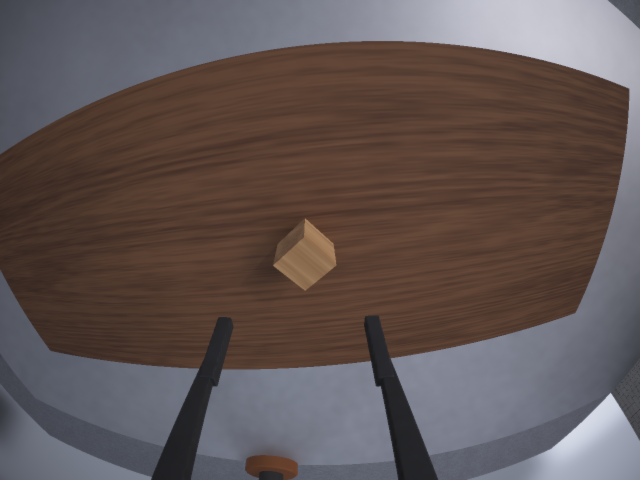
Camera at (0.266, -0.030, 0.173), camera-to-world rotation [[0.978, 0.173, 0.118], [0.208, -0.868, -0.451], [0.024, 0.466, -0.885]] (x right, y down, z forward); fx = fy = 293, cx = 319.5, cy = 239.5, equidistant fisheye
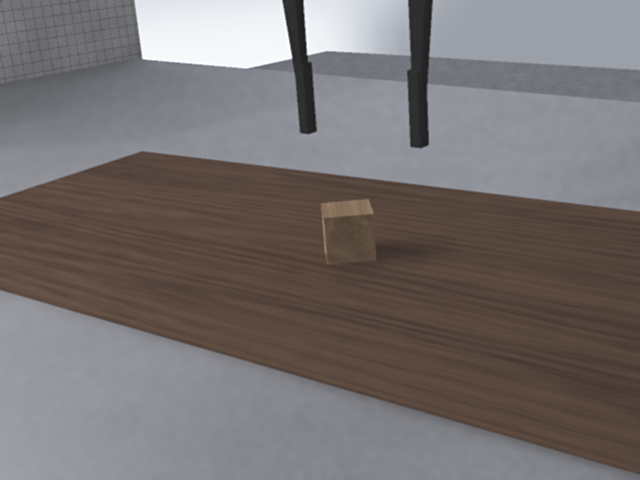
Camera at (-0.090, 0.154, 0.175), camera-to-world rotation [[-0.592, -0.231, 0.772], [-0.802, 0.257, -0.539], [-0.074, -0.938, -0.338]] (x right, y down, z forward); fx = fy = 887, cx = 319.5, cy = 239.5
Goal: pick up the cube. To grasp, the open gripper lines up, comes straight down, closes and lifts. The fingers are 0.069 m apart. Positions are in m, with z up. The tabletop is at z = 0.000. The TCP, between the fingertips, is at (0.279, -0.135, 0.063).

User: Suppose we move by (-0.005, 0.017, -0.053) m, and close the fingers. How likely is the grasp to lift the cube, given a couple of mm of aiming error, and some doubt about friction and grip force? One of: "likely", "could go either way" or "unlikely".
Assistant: unlikely

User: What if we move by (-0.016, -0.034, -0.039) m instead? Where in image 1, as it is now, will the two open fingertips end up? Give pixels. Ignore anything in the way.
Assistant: (221, 314) and (319, 314)

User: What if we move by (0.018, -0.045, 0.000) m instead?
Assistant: (259, 375) and (369, 373)
